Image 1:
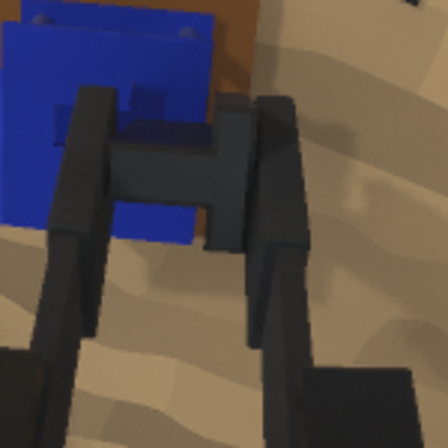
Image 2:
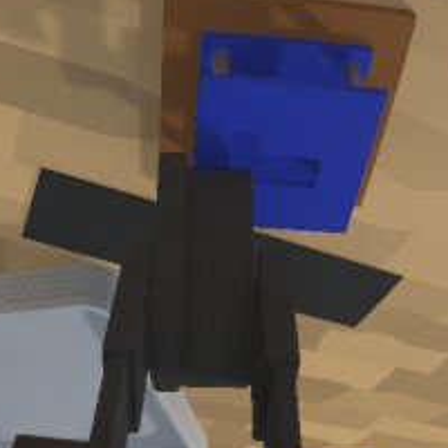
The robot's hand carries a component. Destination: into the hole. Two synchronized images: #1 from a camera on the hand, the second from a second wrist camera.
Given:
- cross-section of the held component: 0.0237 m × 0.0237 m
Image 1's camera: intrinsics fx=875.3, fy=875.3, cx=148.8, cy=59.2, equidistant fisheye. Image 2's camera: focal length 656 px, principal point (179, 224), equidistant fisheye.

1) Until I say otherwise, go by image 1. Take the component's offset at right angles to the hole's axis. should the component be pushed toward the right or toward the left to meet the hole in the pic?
toward the left
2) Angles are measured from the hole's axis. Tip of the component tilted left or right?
Right
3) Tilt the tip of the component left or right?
Left
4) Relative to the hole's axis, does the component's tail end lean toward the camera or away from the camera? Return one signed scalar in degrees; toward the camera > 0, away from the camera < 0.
18
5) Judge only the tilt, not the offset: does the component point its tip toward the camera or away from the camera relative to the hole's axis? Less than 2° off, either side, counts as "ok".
Away
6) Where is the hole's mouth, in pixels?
(108, 130)
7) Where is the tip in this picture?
(189, 143)
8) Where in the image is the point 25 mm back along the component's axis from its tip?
(185, 156)
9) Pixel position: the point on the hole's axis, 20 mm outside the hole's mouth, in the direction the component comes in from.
(97, 168)
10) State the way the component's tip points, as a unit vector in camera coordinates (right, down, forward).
[0.08, 0.00, 1.00]
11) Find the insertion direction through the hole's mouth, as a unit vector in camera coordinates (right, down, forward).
[0.07, -0.31, 0.95]
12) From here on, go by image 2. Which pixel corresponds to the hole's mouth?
(273, 170)
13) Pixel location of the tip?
(205, 175)
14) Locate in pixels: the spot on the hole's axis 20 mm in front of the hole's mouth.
(277, 224)
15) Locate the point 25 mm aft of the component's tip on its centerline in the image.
(203, 262)
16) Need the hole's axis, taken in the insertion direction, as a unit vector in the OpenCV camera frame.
[0.05, -0.72, 0.69]
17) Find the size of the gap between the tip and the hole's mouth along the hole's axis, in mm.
3 mm
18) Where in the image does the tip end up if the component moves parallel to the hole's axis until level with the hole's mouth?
(205, 166)
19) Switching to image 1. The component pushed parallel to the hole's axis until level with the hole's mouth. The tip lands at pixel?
(189, 137)
